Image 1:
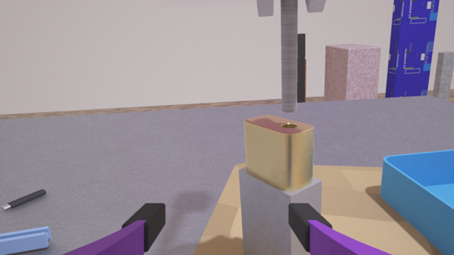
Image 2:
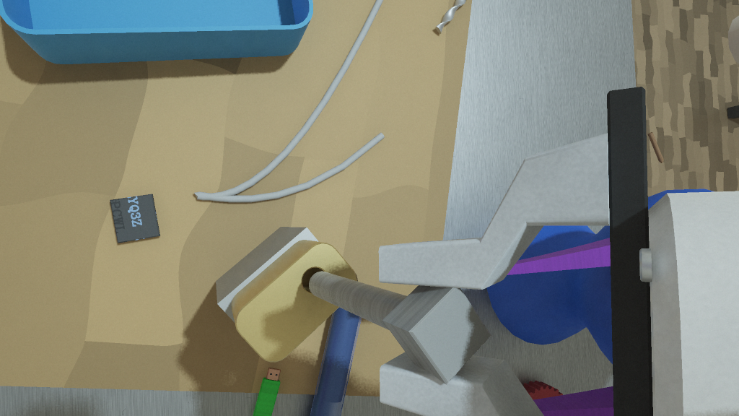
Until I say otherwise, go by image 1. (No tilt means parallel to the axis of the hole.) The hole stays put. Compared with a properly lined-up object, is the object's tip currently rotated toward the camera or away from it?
The tip is rotated 6° away from the camera.

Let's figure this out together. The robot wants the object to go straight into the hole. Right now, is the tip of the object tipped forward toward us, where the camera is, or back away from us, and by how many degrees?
Back away from us, 6 degrees.
